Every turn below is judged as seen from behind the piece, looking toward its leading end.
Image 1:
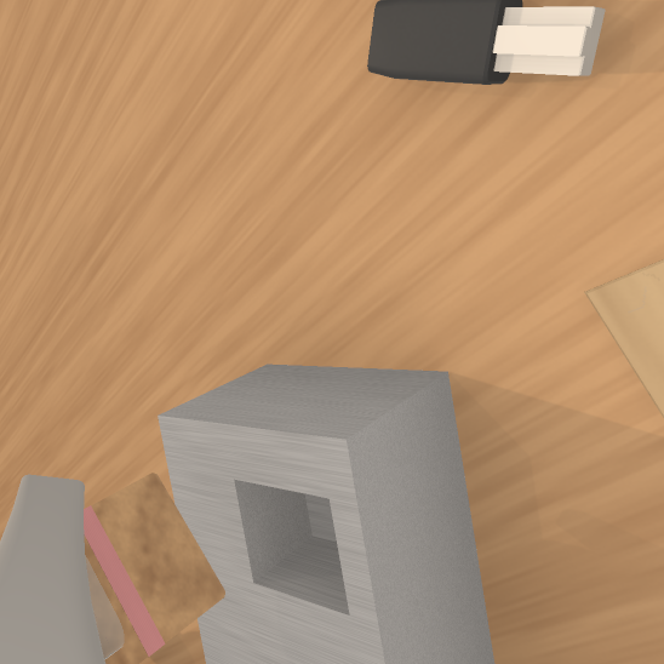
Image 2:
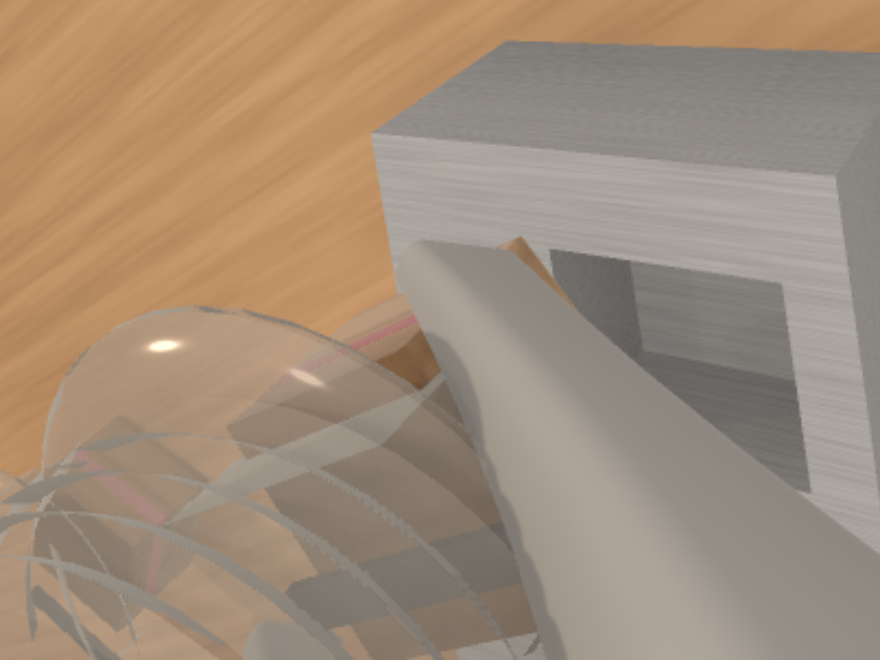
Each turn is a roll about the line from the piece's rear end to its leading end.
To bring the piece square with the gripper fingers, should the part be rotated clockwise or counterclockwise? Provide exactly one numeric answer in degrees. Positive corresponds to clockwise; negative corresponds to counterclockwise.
-30
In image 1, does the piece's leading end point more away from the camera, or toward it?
Away
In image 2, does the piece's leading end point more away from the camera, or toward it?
Away
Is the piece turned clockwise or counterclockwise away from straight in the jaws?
Clockwise
